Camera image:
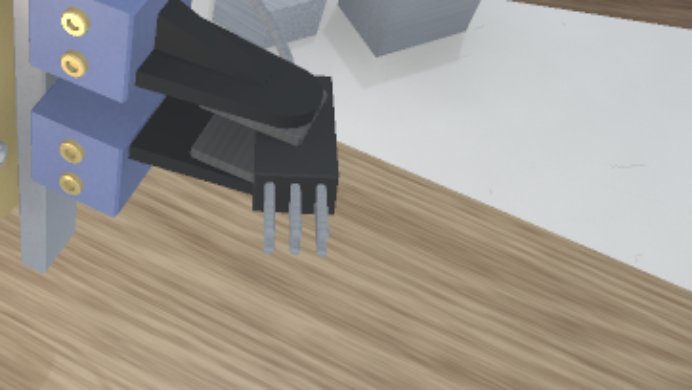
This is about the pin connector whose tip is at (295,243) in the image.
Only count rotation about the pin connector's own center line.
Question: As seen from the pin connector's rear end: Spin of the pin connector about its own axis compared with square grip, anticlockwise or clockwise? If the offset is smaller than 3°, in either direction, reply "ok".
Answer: clockwise
